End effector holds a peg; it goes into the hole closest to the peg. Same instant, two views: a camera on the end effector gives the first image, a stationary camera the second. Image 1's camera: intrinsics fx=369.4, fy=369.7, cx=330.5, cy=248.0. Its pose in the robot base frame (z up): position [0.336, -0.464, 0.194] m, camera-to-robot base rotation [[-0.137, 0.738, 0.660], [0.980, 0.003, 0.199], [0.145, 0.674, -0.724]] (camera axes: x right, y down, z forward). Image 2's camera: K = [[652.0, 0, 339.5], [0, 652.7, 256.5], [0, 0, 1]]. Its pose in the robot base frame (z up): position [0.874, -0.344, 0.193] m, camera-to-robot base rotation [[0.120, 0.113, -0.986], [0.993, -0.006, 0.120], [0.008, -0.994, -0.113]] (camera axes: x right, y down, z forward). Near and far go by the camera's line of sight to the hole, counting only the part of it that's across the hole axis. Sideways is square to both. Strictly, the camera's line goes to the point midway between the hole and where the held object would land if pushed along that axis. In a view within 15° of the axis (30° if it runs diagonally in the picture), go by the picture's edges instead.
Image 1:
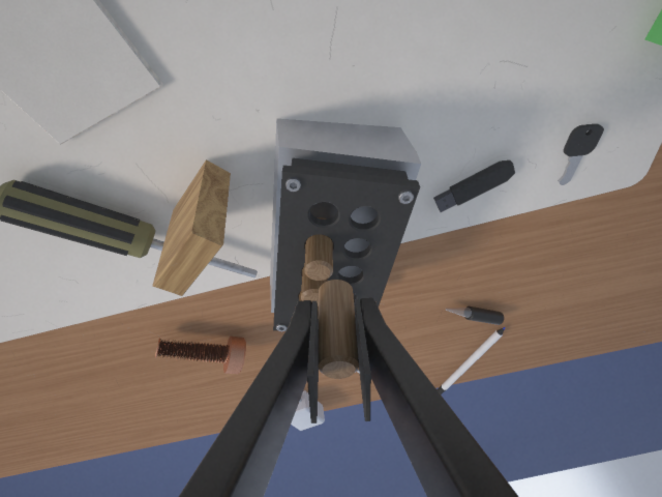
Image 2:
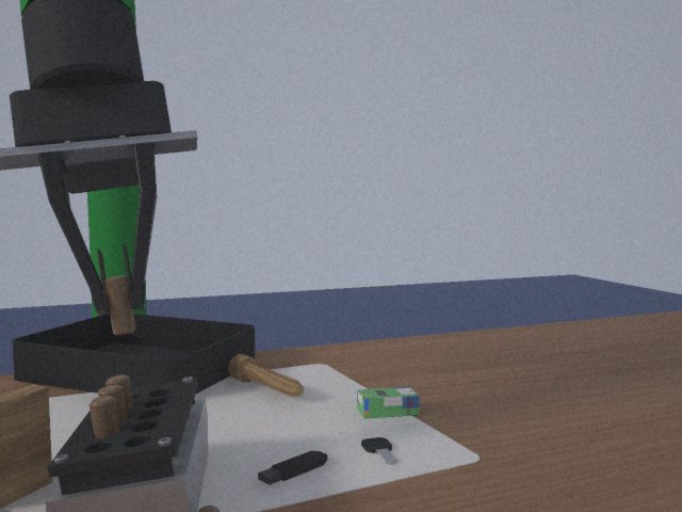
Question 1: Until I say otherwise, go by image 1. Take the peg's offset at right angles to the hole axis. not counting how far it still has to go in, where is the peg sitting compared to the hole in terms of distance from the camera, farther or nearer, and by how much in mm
farther, 5.1 mm

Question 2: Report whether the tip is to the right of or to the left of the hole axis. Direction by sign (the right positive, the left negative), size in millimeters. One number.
+4.7

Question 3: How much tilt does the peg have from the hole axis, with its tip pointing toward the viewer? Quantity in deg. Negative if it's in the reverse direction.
0
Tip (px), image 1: (335,288)
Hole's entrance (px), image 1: (323,215)
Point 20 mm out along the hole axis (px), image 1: (323,241)
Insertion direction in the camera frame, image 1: [-0.01, -0.67, 0.74]
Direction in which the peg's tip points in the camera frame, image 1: [-0.02, -0.66, 0.75]
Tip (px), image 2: (124,333)
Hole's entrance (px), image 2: (128,397)
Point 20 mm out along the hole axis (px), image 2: (123,367)
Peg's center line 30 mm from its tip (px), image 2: (117,287)
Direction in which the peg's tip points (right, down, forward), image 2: [0.12, 0.99, 0.12]
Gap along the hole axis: 43.7 mm
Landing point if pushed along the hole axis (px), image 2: (135,398)
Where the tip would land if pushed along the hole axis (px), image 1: (333,223)

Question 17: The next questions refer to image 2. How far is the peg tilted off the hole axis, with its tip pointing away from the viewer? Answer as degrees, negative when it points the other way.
0

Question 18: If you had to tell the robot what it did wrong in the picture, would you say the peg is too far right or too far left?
I'd say it's too far right.
